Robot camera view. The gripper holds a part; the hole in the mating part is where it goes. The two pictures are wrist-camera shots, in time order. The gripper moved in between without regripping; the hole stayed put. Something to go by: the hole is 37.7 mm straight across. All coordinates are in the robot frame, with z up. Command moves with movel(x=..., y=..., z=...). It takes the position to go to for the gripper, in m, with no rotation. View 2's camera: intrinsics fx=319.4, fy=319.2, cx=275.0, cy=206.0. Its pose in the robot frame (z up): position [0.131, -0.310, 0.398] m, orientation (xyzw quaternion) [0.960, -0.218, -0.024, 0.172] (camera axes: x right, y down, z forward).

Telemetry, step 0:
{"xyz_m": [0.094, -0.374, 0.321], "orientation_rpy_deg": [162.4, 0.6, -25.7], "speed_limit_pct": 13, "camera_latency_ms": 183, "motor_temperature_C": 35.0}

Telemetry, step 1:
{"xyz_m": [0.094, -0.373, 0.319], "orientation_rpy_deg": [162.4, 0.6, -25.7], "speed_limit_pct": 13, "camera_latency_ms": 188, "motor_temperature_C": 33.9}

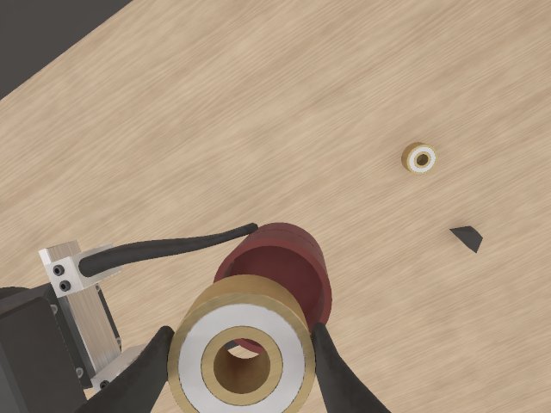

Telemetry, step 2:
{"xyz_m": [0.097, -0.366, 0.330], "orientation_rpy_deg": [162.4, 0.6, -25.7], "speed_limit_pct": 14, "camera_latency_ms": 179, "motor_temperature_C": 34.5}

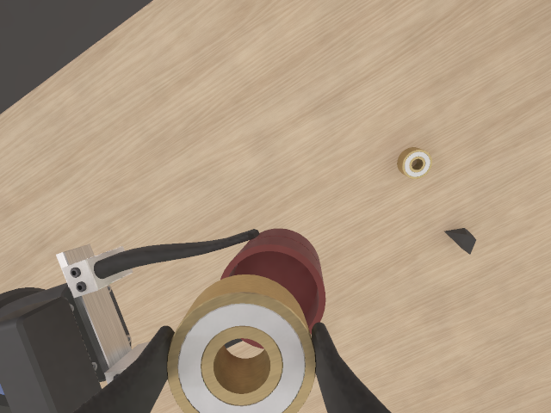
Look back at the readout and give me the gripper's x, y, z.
[0.097, -0.366, 0.330]

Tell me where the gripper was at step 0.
[0.094, -0.374, 0.321]

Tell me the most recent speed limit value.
14%
